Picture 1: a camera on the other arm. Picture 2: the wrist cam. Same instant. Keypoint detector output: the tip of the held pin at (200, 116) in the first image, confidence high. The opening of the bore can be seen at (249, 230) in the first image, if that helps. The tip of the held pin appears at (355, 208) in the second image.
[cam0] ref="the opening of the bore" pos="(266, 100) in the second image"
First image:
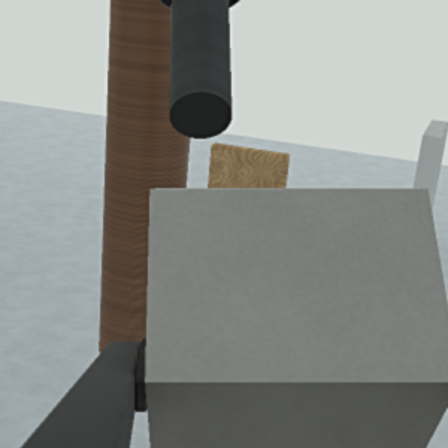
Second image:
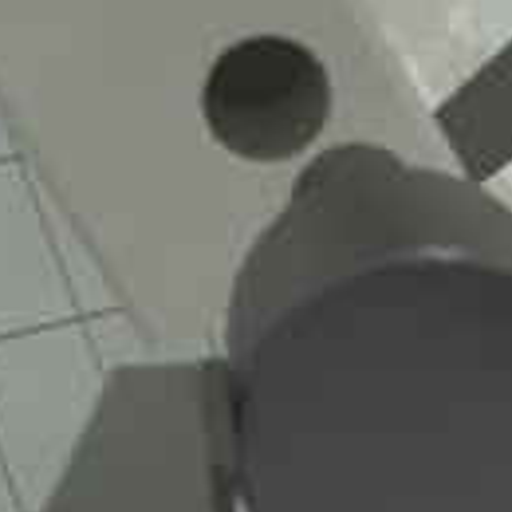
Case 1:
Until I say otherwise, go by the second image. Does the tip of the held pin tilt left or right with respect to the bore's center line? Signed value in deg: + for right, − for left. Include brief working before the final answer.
Tip at (355, 208)
50 mm back along its center line: (412, 391)
If it were straight, that would be at (429, 385)
The difference has a component of 17.4 px left
At about 17.98 px/mm, that's 17.4 / 17.98 = 1.0 mm
Its rear end leans asin(1.0 / 50) = 1° that way, so its tip points right
Answer: +1

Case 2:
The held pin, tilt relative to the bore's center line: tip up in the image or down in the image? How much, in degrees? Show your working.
Tip at (355, 208)
50 mm back along its center line: (412, 391)
If it were straight, that would be at (429, 385)
The difference has a component of 5.8 px down in the image
At about 17.33 px/mm, that's 5.8 / 17.33 = 0.3 mm
Its rear end leans asin(0.3 / 50) = 0° that way
Answer: 0°

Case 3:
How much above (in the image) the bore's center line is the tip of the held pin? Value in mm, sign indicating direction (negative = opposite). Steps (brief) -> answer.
Tip at (355, 208), bore at (266, 100)
Gap along the axis ≈ 21.2 mm
Pushed straight in, it lands at (334, 159)
Its miss has a component of 58.4 px down in the image
Scale that way ≈ 11.96 px/mm
Offset = 58.4 / 11.96 = 4.9 mm
Answer: -4.9

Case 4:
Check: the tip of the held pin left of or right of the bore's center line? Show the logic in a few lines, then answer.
Tip at (355, 208), bore at (266, 100)
Gap along the axis ≈ 21.2 mm
Pushed straight in, it lands at (334, 159)
Its miss has a component of 68.9 px right
Scale that way ≈ 12.04 px/mm
Offset = 68.9 / 12.04 = 5.7 mm
Answer: Right
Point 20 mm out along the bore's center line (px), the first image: (244, 132)
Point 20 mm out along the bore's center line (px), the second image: (279, 141)
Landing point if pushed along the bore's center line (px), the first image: (202, 220)

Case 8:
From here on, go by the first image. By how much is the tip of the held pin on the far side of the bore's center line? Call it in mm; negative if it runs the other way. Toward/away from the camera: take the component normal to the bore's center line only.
-2.7

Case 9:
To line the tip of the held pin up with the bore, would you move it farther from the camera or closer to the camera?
Farther

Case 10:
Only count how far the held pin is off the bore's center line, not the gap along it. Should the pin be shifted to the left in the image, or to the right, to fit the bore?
It should be shifted to the right.
